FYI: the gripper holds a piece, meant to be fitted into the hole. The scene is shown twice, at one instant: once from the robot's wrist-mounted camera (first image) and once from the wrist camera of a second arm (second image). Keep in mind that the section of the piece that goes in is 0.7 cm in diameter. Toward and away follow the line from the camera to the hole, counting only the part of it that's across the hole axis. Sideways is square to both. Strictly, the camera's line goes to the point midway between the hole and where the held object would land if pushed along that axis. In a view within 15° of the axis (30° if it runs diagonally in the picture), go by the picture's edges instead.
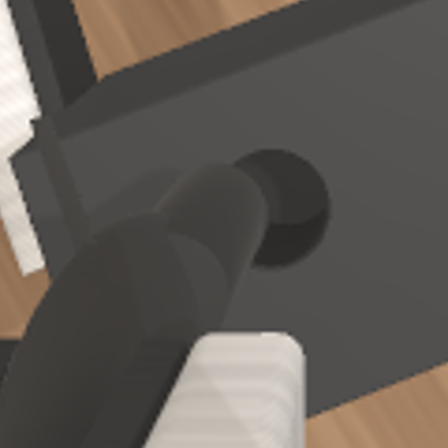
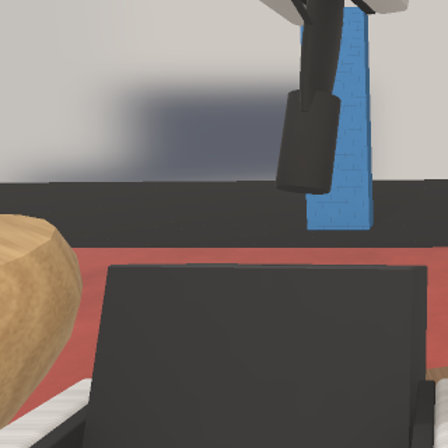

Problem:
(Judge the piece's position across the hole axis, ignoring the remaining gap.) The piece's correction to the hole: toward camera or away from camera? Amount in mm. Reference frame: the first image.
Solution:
Away from camera, 1 mm.
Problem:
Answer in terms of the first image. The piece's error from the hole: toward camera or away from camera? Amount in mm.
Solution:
Toward camera, 1 mm.
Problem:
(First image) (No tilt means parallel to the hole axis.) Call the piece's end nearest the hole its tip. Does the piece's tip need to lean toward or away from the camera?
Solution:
It needs to lean away from the camera.
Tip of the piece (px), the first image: [214, 214]
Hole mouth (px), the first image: [270, 209]
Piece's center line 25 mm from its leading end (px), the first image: [101, 406]
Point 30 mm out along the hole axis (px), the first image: [186, 393]
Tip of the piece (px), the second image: [302, 190]
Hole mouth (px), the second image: [295, 265]
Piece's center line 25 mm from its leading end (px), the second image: [325, 13]
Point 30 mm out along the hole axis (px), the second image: [310, 48]
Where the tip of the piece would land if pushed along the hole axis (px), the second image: [297, 265]
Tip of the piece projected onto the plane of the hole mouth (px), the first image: [238, 173]
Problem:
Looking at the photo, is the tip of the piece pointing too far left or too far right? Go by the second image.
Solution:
It's pointing too far left.
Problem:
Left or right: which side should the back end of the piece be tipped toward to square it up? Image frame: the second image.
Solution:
Left
